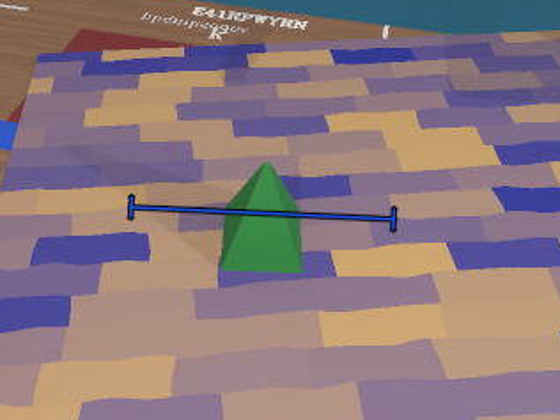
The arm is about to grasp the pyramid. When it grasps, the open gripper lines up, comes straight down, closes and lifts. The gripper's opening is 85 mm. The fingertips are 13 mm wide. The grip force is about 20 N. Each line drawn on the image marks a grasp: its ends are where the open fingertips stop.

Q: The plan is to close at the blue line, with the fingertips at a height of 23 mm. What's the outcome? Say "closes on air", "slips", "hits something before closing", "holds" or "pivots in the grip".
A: holds
